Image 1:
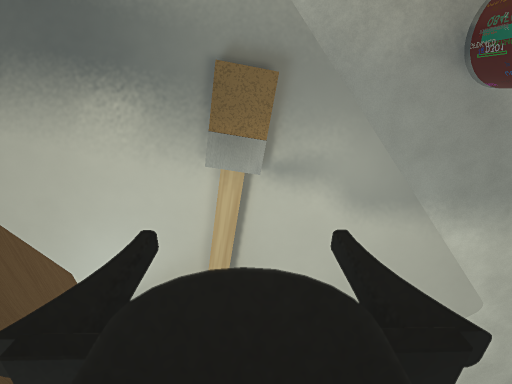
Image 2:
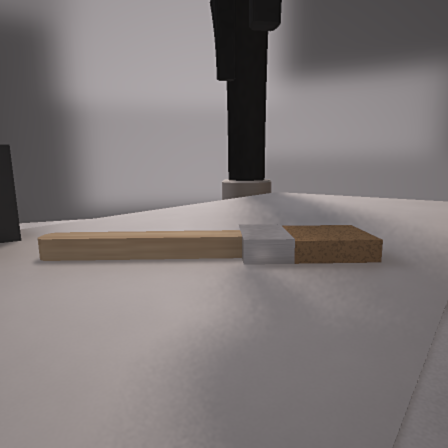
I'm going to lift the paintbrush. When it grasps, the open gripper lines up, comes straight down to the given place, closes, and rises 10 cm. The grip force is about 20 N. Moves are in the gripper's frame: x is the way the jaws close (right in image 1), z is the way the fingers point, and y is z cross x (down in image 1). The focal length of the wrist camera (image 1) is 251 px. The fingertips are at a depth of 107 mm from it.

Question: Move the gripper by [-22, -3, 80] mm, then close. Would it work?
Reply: No.

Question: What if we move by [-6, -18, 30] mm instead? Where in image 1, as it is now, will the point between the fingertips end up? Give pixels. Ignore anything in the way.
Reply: [234, 177]

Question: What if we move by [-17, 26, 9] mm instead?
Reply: [211, 274]
